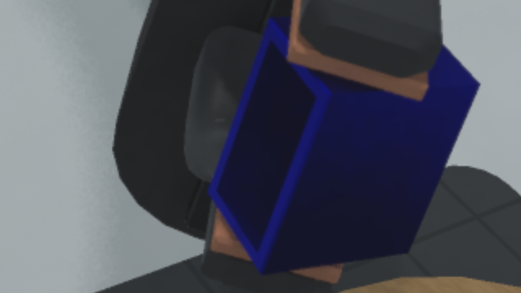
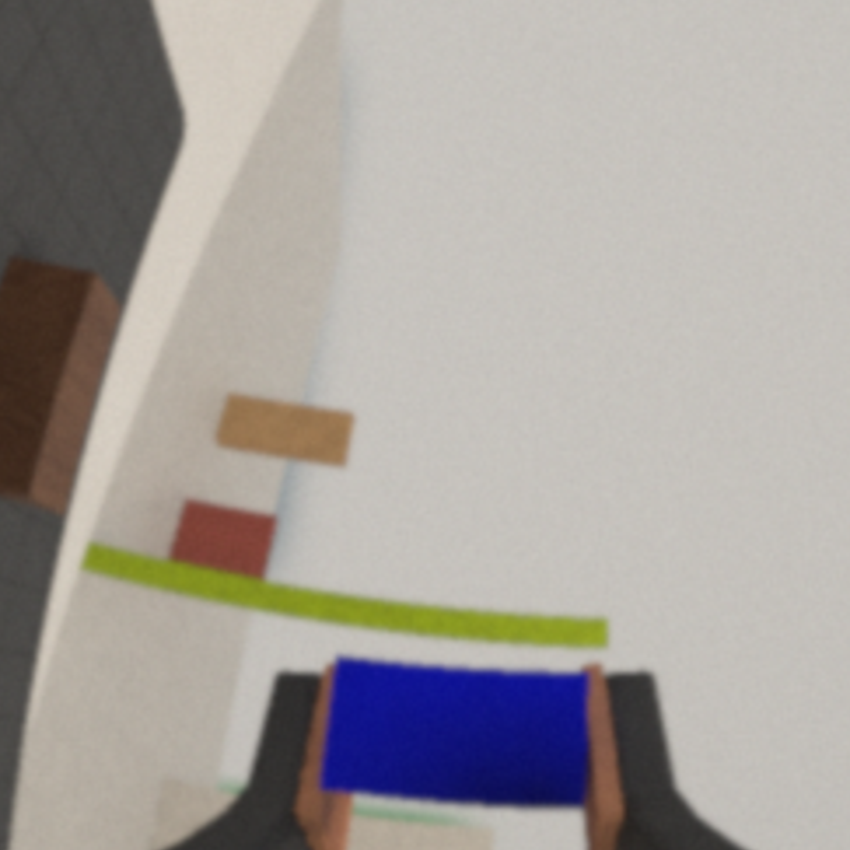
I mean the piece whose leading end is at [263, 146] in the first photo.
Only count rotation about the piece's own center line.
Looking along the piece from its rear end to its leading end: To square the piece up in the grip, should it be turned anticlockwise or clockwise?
anticlockwise
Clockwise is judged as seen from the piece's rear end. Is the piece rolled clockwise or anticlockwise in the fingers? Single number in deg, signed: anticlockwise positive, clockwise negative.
-4
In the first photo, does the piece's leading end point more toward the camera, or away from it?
toward
